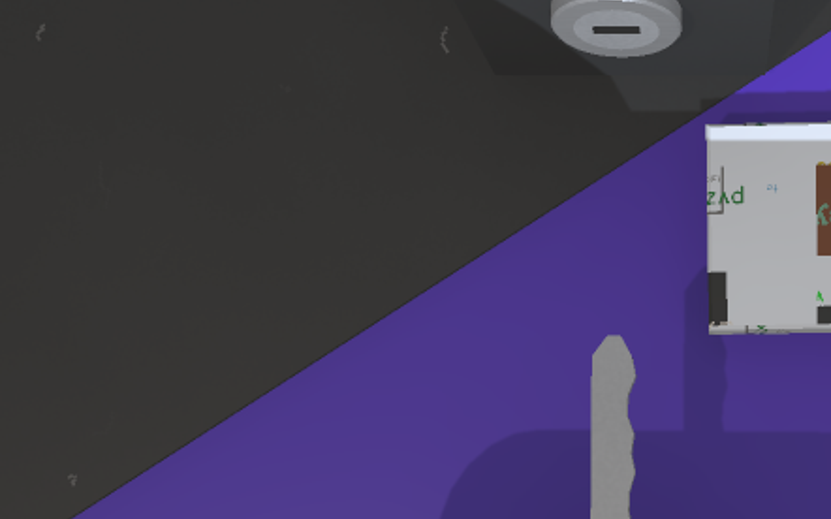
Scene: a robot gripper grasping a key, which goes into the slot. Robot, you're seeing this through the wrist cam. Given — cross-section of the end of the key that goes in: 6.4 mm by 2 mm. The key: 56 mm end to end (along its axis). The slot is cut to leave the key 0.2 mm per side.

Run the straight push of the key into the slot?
Yes. It's lined up and straight, so guide it straight in.
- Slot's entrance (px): [616, 30]
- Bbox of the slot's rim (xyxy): [591, 26, 640, 34]
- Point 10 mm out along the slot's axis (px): [616, 100]
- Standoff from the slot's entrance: 44.2 mm
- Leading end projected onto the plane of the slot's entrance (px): [616, 29]
